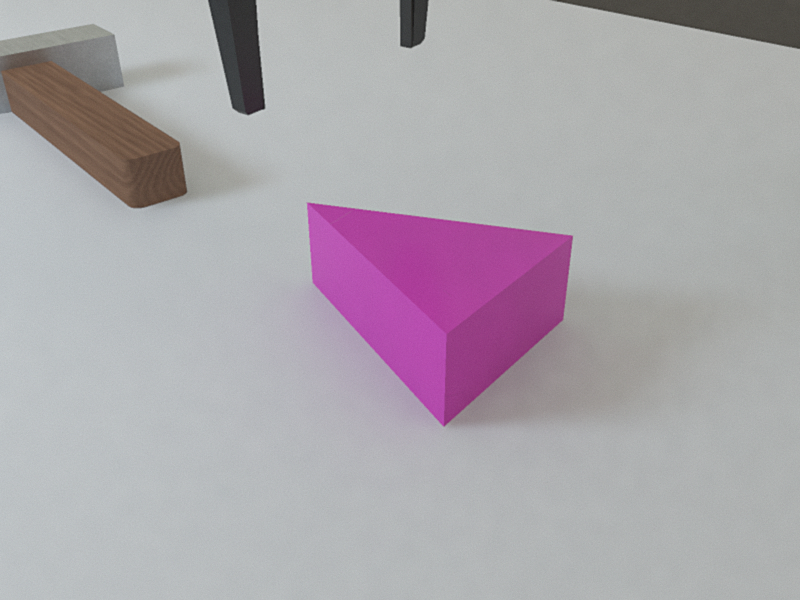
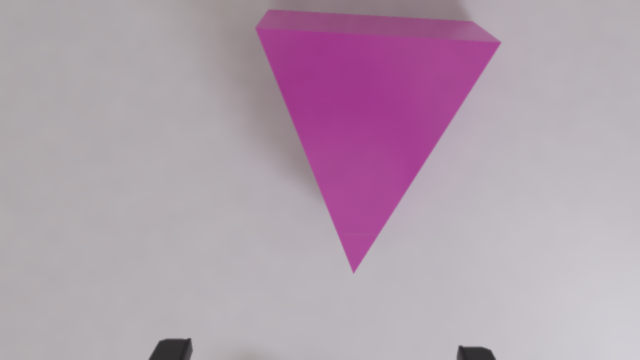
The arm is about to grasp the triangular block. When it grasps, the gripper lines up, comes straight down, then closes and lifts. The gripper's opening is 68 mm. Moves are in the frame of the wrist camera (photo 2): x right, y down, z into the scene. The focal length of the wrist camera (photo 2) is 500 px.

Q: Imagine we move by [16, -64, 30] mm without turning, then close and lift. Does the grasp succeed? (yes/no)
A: yes

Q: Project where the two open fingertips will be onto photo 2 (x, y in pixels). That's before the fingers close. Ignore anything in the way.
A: [265, 113] and [480, 117]
